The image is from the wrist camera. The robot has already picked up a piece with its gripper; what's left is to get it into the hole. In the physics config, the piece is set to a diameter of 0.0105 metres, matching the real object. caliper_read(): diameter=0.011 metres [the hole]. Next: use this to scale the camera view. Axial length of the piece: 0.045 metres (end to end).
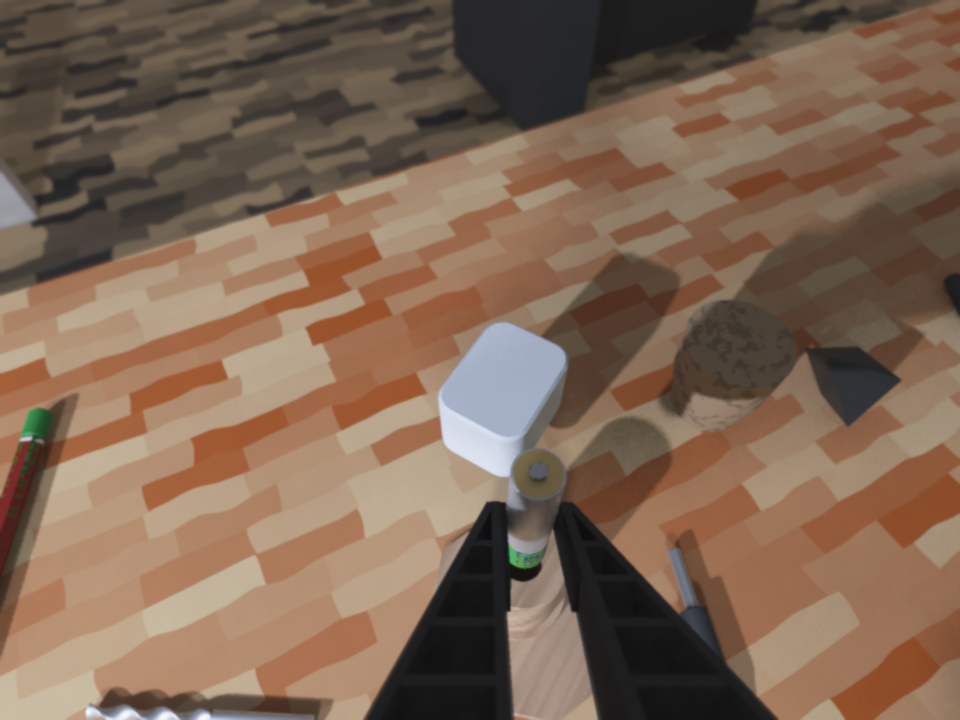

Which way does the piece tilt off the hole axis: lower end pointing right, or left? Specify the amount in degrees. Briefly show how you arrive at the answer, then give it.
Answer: Lower end at (524, 546)
30 mm back along its center line: (533, 501)
If it were straight, that would be at (533, 500)
The difference has a component of 0.1 px right
At about 4.97 px/mm, that's 0.1 / 4.97 = 0.0 mm
Its top leans asin(0.0 / 30) = 0° that way
So: 0°

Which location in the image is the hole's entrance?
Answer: (521, 559)

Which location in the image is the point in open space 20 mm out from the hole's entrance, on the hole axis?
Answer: (526, 534)

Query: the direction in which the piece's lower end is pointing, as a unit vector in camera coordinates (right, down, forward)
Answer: [-0.01, 0.57, 0.82]

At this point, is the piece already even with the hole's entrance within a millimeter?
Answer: no

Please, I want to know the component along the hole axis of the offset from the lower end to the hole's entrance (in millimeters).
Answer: 11.3 mm

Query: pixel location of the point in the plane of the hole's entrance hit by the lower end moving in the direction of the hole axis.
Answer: (521, 560)
